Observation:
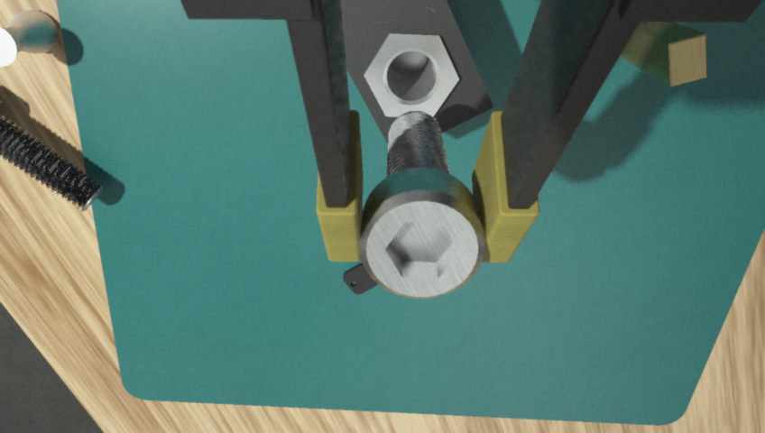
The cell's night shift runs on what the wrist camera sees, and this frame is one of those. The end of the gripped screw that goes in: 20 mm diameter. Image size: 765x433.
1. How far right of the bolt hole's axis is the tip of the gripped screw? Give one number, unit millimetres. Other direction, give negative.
-3.0
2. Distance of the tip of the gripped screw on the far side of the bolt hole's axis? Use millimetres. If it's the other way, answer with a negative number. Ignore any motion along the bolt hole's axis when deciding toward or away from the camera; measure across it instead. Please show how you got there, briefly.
Leading end at (415, 135), bolt hole at (411, 77)
Gap along the axis ≈ 36.5 mm
Pushed straight in, it lands at (410, 106)
Its miss has a component of 28.2 px away from the camera
Scale that way ≈ 2.35 px/mm
Offset = 28.2 / 2.35 = 12.0 mm
Answer: 12.0
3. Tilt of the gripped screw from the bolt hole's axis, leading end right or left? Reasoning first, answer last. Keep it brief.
Leading end at (415, 135)
50 mm back along its center line: (418, 194)
If it were straight, that would be at (425, 193)
The difference has a component of 6.6 px left
At about 3.46 px/mm, that's 6.6 / 3.46 = 1.9 mm
Its back end leans asin(1.9 / 50) = 2° that way, so its leading end points right
Answer: right
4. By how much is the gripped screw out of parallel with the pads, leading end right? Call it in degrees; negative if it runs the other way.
2
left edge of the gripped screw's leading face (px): (390, 140)
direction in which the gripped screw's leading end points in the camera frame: [0.03, -0.47, 0.88]
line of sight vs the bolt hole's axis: 14°
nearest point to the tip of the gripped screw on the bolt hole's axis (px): (417, 102)
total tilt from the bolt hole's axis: 2°
